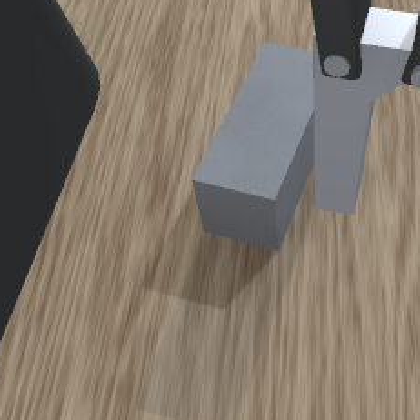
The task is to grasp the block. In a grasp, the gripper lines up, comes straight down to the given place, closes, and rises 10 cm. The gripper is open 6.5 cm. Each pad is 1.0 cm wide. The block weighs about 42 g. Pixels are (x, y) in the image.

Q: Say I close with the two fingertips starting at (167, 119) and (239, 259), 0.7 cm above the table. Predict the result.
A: It slips out as the fingers close.
